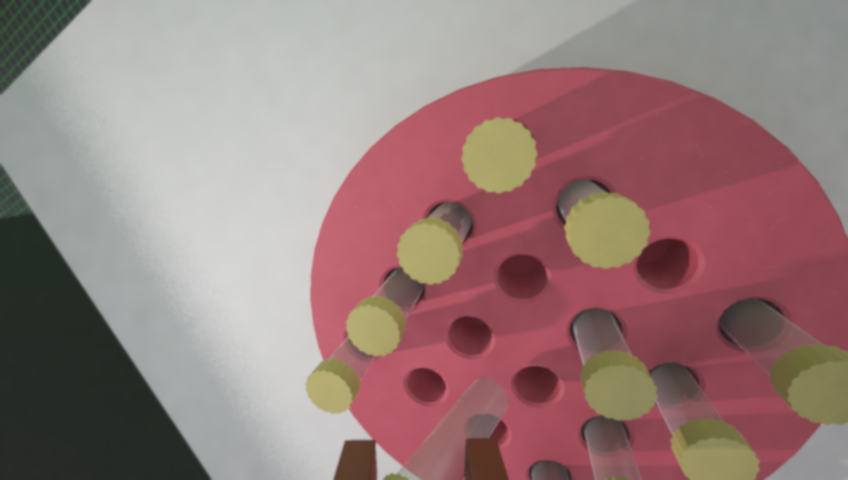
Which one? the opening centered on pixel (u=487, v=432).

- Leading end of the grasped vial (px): (491, 393)
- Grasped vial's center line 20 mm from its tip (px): (465, 428)
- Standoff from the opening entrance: 11.5 mm
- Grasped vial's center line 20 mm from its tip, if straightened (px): (487, 435)
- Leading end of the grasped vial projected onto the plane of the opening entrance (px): (493, 374)
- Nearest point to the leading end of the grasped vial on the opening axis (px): (485, 454)
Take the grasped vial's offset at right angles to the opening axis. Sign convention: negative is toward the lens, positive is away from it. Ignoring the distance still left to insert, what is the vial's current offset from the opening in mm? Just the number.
-30.3
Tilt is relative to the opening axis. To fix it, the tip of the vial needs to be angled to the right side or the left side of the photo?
It needs to be angled to the left side.
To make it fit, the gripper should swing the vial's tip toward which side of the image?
Left
